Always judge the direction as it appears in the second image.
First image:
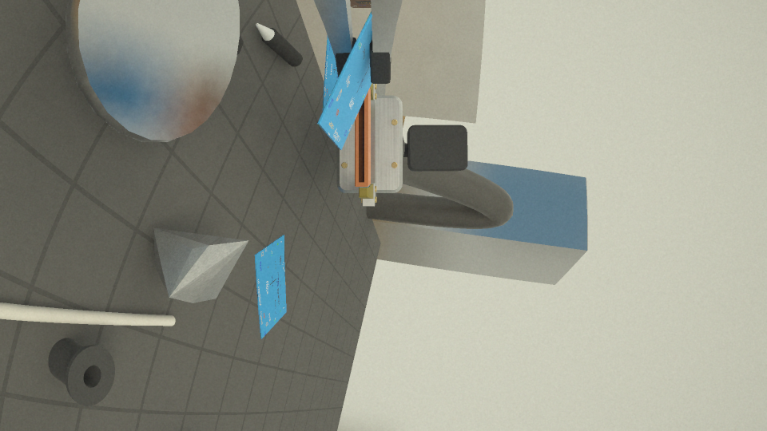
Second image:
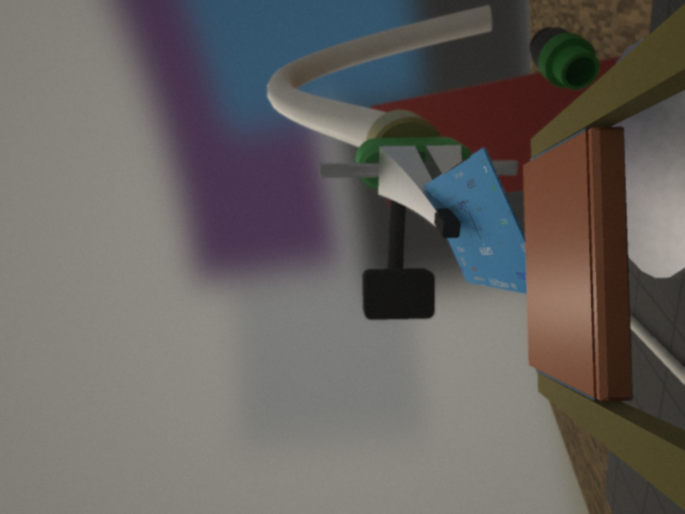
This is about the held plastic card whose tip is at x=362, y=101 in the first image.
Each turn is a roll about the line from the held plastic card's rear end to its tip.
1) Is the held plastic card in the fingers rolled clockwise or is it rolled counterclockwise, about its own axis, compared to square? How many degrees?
24° counterclockwise

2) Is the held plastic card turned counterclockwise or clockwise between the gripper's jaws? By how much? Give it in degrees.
24° counterclockwise
